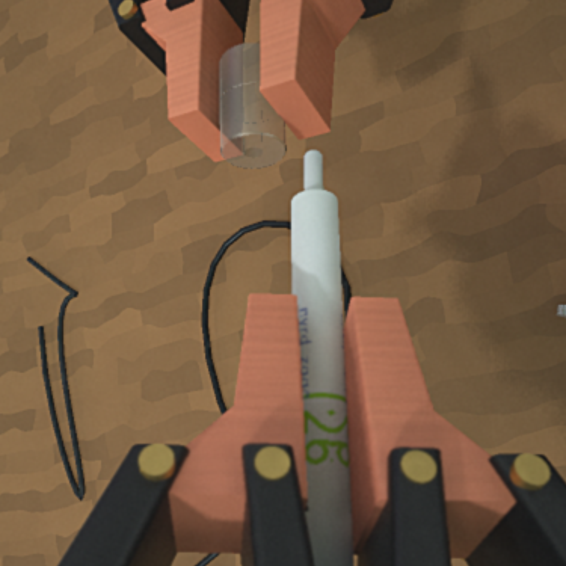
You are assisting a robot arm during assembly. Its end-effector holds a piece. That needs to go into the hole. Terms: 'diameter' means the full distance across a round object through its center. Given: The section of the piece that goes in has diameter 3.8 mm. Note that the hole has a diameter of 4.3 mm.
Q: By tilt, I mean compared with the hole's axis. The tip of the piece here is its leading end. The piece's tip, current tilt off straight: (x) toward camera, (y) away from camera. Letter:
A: y
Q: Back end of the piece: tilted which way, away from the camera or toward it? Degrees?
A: Toward the camera, 7°
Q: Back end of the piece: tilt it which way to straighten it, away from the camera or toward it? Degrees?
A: Away from the camera, 7°
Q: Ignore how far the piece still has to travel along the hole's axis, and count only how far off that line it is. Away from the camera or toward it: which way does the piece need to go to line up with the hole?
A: away
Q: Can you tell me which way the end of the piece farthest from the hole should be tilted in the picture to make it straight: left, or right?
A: Right
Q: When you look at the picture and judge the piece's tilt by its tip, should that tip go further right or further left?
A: The tip should go further left.
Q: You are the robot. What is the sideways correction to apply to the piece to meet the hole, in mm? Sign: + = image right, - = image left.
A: -12.9 mm
